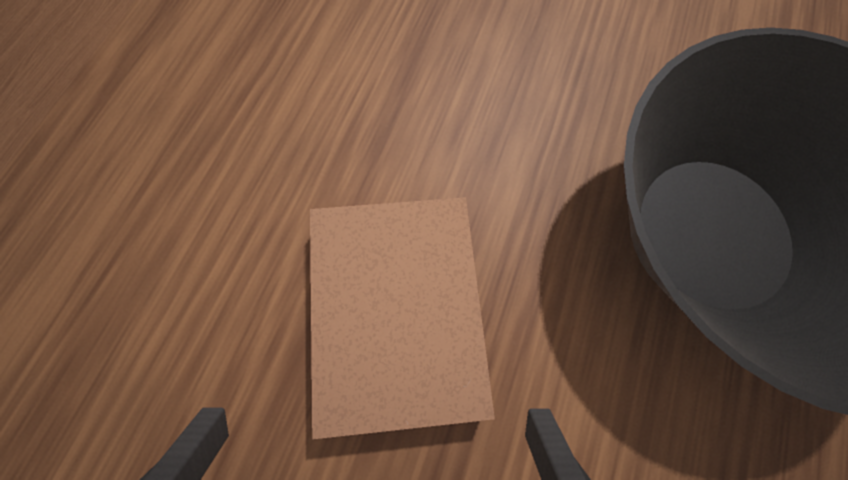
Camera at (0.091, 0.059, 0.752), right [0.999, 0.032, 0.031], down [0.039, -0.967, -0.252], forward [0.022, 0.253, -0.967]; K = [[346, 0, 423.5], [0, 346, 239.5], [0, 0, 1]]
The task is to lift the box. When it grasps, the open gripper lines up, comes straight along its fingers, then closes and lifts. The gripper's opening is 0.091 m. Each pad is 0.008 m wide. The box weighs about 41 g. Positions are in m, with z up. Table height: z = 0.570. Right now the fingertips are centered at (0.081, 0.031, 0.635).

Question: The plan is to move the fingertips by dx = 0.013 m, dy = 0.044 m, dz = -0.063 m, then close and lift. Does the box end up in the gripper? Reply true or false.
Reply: false

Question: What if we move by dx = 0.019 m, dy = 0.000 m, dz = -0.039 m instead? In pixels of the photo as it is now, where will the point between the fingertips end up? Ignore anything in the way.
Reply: (432, 399)

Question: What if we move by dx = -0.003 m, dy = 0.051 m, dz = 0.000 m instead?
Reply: (378, 257)
